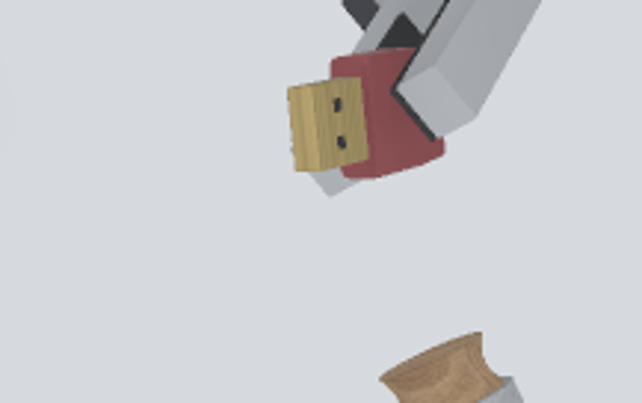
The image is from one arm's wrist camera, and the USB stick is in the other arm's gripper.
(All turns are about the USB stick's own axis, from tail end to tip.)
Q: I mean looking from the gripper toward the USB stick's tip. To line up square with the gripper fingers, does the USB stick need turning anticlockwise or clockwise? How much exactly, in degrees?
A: 22.6° clockwise
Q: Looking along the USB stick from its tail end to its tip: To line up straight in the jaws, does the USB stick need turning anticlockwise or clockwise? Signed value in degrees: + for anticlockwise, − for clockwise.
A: -22.6
